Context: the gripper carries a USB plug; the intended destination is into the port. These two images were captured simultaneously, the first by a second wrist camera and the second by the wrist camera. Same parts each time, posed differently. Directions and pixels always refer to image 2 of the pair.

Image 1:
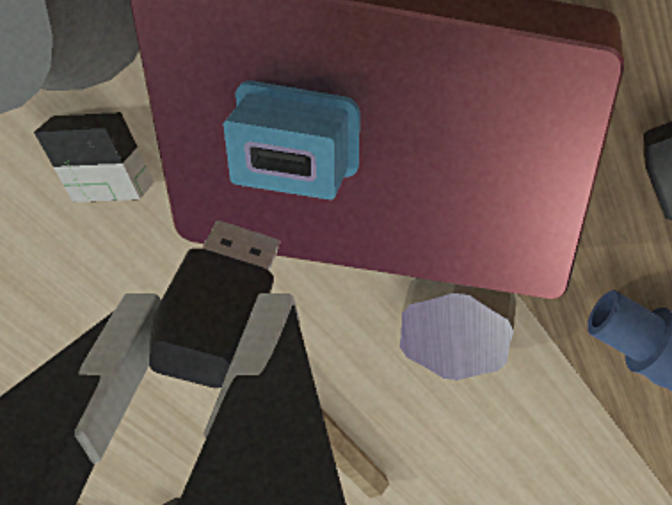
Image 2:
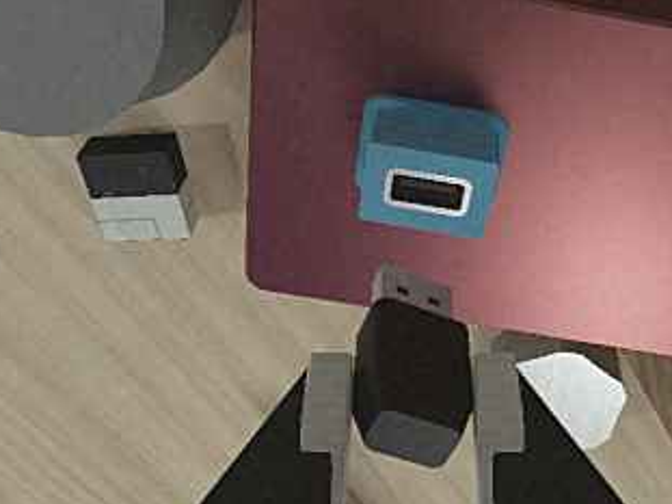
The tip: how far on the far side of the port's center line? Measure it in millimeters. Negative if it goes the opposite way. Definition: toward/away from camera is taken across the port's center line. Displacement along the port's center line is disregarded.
5

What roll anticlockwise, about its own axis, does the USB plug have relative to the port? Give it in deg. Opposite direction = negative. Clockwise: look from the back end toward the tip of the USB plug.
-15
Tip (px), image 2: (412, 285)
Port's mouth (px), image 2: (427, 192)
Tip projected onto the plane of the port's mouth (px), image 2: (420, 216)

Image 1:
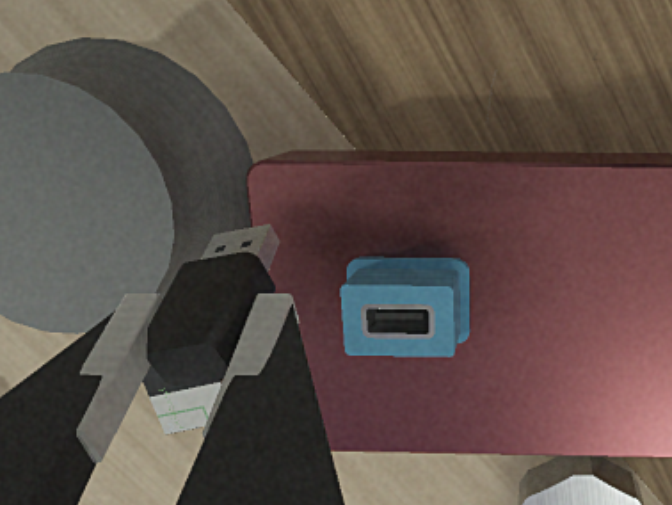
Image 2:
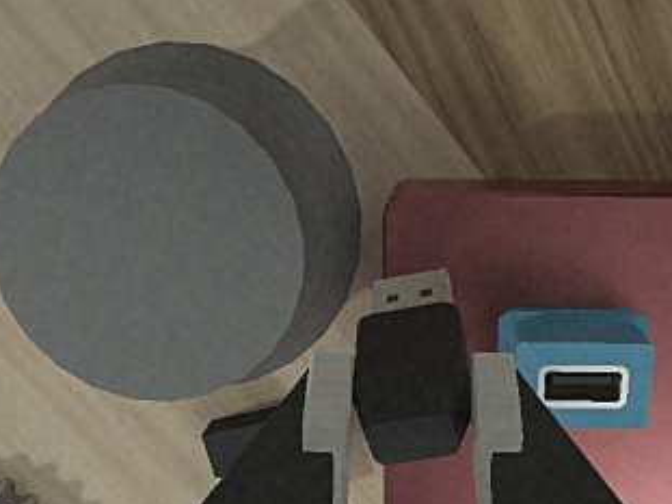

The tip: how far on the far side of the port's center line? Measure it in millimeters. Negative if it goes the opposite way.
-24

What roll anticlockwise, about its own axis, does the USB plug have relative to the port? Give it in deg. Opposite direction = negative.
12
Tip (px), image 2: (412, 285)
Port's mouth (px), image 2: (582, 386)
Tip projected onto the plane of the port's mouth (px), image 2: (412, 283)

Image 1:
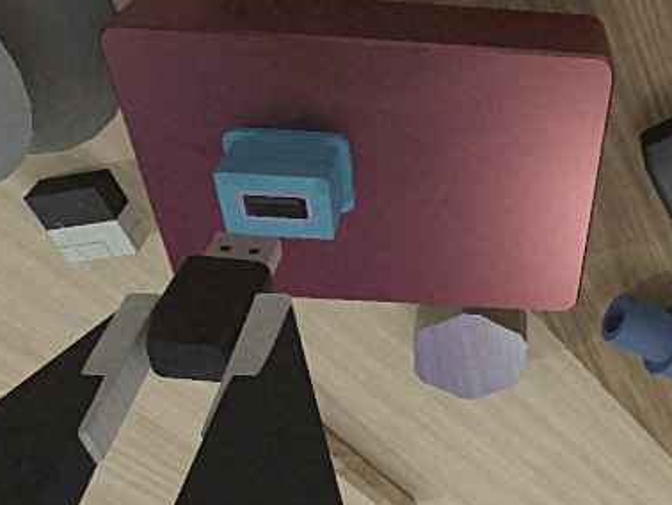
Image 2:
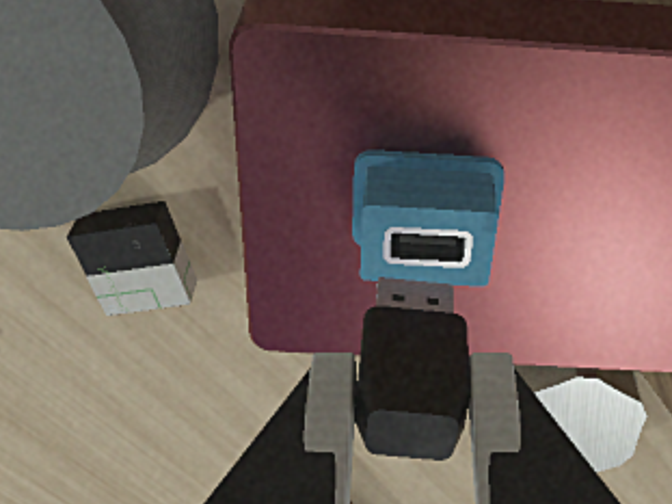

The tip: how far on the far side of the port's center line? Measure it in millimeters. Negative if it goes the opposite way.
0

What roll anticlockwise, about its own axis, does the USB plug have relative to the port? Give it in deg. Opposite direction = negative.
-2
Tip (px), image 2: (414, 291)
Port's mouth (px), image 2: (427, 247)
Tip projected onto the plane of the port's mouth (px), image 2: (414, 250)

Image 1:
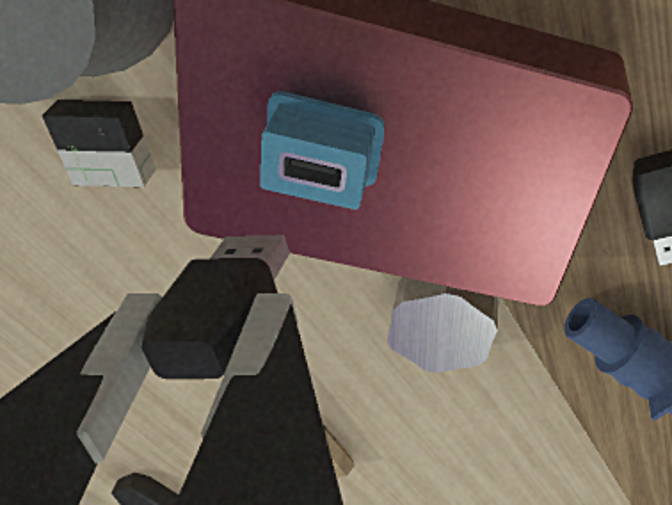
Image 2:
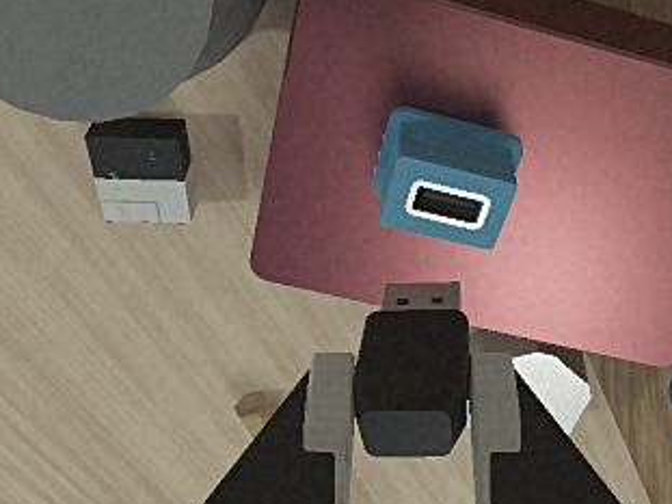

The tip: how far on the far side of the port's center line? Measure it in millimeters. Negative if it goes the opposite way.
-1

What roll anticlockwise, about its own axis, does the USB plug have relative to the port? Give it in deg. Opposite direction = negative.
20
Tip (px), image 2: (423, 293)
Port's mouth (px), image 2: (447, 205)
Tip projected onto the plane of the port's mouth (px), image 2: (423, 198)
